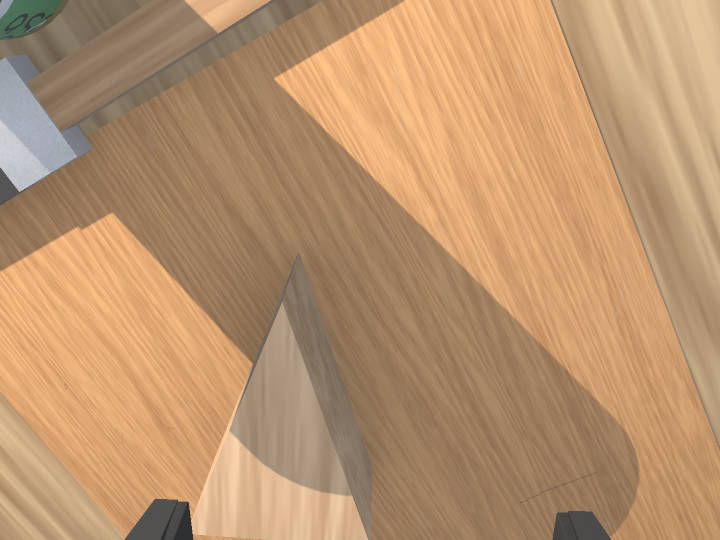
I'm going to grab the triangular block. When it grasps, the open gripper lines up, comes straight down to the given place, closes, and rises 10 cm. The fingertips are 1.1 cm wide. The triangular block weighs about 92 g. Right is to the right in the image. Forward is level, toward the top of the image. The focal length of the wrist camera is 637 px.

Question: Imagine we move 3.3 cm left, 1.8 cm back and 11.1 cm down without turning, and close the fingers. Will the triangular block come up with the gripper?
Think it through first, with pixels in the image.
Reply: Open fingertips: (189, 322) and (371, 326)
Their height above the table: 2.7 cm
Way in: clear.
The fingers overlap it by 1.7 cm from their tips.
Width at the pads: 1.4 cm
Once gripped, the pads press on it about 20° from head-on.
Weight: about 92 g
Center of mass: (288, 431), 4.9 cm horizontally from the middle of where it's gripped
The pads can hold that.
Answer: Yes
